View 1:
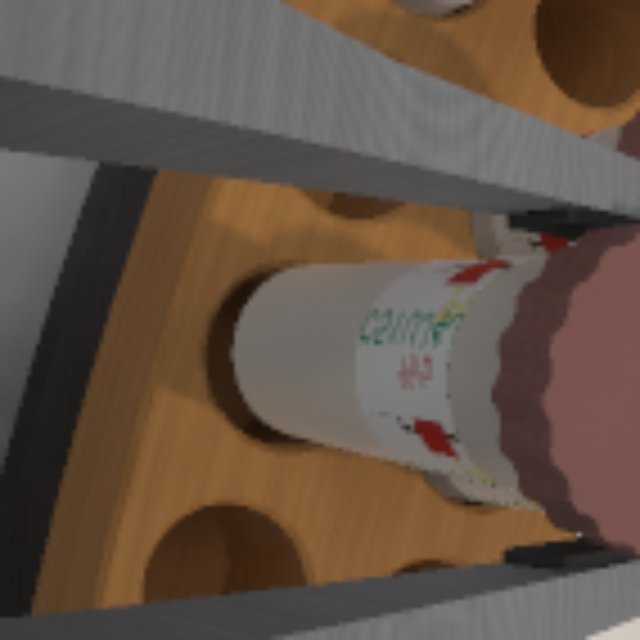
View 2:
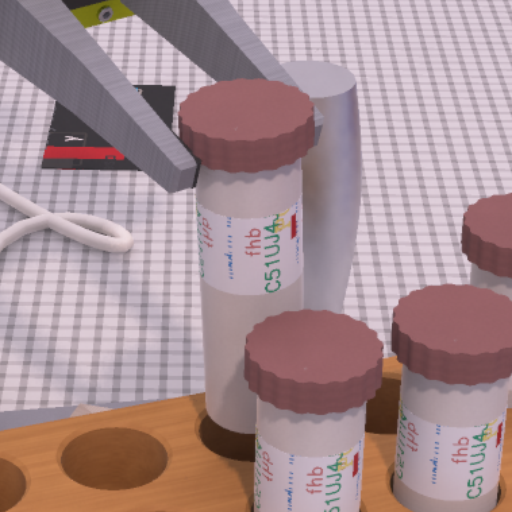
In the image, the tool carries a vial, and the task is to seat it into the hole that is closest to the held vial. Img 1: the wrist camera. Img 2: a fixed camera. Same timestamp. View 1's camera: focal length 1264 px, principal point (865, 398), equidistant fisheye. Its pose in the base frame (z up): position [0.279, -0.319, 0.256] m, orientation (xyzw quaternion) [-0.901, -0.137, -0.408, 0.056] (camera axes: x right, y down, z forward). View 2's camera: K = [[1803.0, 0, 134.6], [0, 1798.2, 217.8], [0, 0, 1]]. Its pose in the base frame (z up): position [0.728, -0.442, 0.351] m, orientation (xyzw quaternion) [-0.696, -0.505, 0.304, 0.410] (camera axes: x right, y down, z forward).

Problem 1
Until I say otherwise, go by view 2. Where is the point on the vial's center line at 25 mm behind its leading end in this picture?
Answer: (252, 330)
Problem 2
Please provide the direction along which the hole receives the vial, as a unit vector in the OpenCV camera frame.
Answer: [0.01, 0.88, 0.48]
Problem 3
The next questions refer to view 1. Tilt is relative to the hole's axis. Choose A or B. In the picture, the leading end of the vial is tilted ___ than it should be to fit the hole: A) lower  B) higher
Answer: B
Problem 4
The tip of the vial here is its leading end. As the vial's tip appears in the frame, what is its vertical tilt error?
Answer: Tip tilted up
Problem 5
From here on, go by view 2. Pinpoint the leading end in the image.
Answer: (255, 406)
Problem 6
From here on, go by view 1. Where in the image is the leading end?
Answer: (309, 351)
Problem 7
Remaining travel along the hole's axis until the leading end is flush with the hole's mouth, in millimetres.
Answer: 6.9 mm
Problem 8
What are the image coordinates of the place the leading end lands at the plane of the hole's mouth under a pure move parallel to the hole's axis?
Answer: (292, 352)
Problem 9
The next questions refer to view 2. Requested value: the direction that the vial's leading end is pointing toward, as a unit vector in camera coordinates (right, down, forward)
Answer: [0.06, 0.86, 0.51]
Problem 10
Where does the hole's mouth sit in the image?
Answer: (251, 427)
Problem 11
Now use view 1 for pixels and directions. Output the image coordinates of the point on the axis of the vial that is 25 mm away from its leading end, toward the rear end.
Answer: (380, 358)
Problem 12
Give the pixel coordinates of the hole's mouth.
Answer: (290, 357)
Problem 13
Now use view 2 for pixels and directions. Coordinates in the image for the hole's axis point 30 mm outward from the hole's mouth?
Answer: (253, 334)
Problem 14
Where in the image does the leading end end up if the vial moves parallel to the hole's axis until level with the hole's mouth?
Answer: (254, 427)
